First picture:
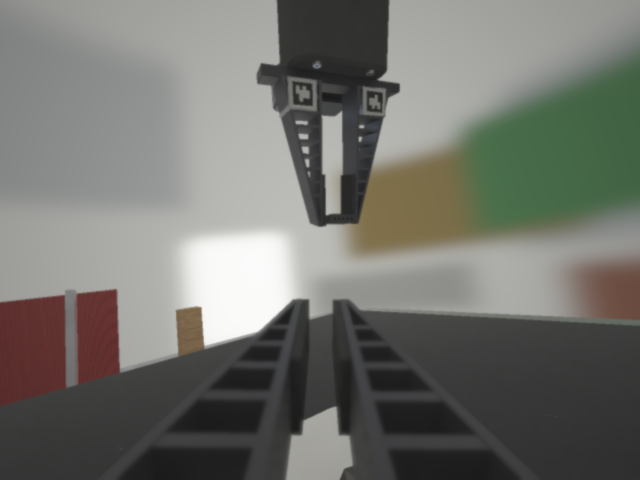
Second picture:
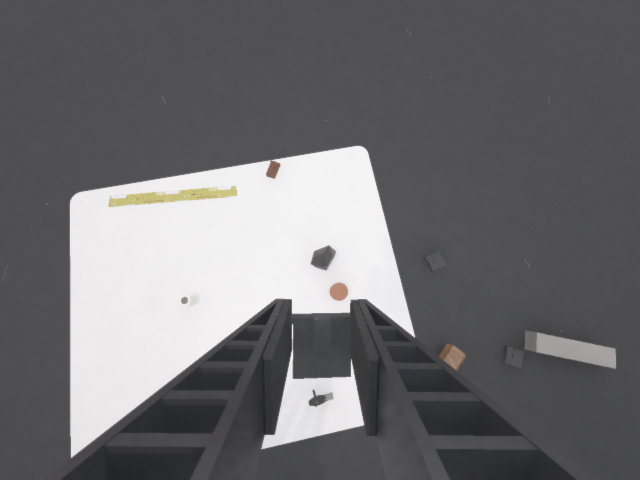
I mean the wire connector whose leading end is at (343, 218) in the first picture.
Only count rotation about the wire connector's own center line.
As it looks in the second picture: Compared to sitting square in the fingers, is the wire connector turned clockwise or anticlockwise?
Anticlockwise
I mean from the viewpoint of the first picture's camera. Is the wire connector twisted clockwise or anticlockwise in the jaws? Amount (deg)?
4 degrees clockwise
